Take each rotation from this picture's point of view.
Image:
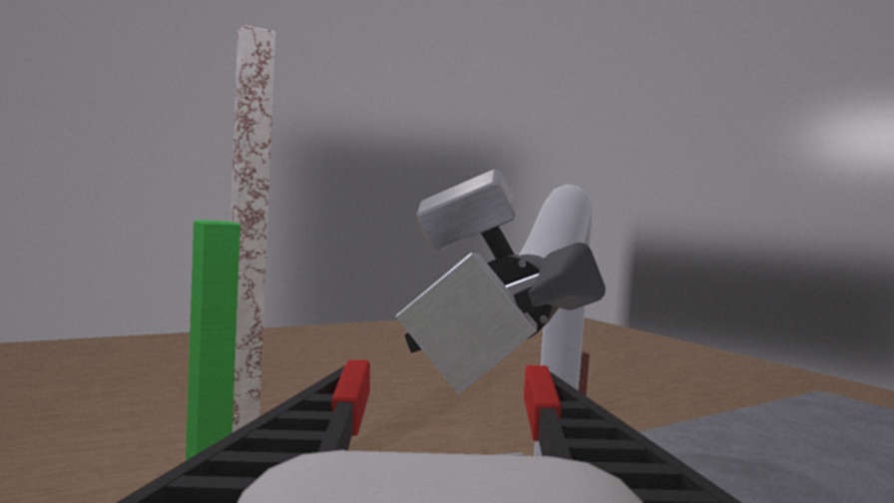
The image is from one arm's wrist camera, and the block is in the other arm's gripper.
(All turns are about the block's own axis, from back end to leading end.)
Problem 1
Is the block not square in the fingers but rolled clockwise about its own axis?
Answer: No
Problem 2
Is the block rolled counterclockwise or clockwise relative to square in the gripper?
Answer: Counterclockwise
